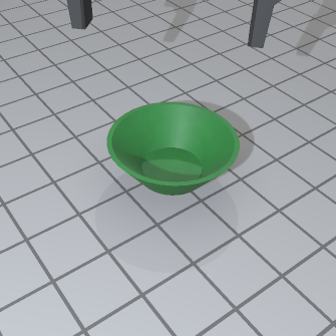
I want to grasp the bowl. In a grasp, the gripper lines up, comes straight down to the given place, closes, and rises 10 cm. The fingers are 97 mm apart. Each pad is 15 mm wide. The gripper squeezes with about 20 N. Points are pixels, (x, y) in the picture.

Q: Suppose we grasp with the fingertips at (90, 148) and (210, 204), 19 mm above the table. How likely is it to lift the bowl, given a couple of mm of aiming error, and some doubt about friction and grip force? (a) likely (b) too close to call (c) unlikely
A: b
